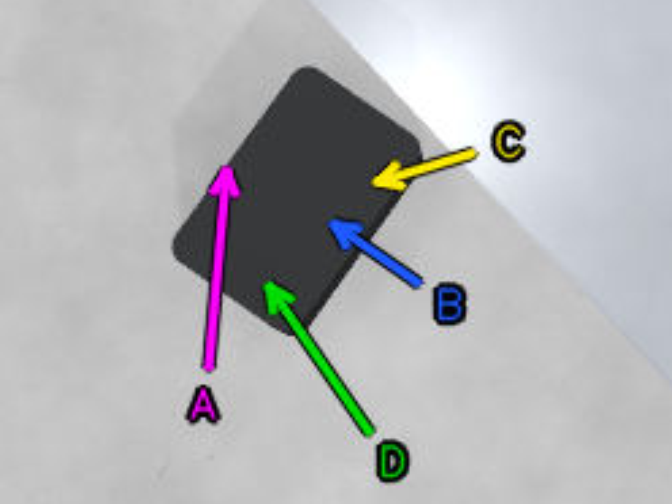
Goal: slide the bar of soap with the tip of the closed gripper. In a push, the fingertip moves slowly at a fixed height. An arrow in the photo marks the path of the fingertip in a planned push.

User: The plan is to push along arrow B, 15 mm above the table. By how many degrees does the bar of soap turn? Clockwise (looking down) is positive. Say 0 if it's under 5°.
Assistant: 0
